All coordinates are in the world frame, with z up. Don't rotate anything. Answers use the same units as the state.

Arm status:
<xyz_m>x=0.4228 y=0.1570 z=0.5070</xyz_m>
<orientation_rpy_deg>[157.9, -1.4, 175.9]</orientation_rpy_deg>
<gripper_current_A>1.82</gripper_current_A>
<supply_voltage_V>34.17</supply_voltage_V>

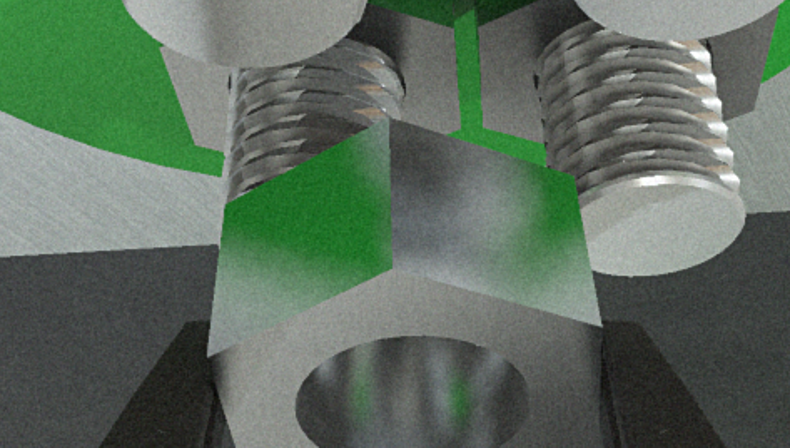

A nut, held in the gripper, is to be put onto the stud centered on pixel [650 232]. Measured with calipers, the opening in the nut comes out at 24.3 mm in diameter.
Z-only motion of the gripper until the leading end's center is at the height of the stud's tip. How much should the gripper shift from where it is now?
x=0.0000 y=0.0000 z=-0.0051
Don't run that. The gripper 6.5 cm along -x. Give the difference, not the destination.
x=-0.0650 y=0.0000 z=0.0000
